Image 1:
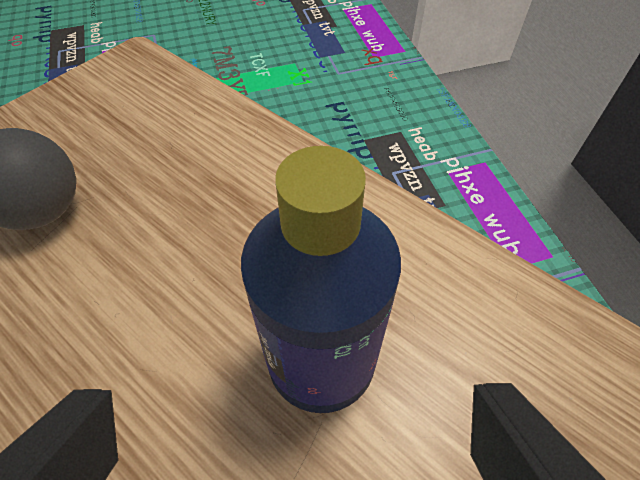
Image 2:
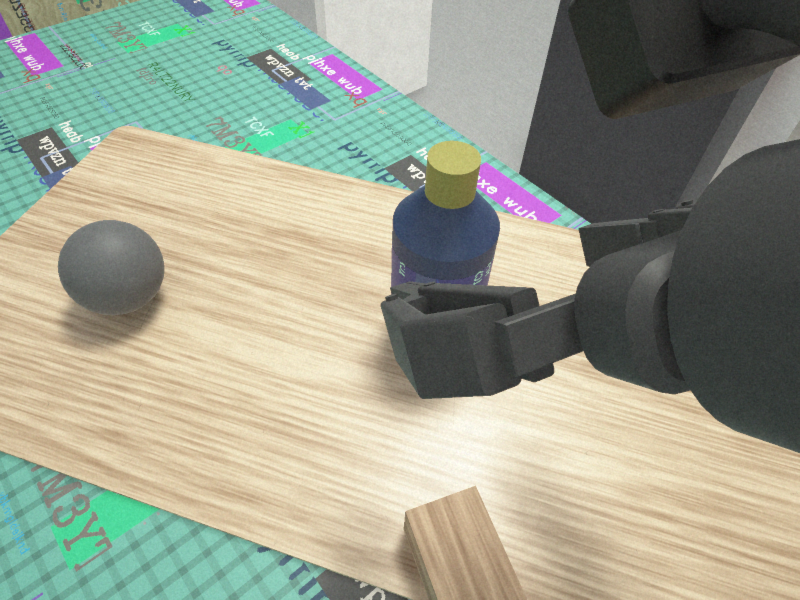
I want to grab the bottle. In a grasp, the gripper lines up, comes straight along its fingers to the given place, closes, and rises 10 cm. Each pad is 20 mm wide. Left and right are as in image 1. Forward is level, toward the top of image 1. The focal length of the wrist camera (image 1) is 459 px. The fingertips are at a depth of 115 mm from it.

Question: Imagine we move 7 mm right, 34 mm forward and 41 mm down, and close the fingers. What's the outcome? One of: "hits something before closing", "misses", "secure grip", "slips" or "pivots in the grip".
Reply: slips

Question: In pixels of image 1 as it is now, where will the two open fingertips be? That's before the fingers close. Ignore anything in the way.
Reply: (200, 355) and (443, 351)

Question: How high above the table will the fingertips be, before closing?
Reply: 97 mm
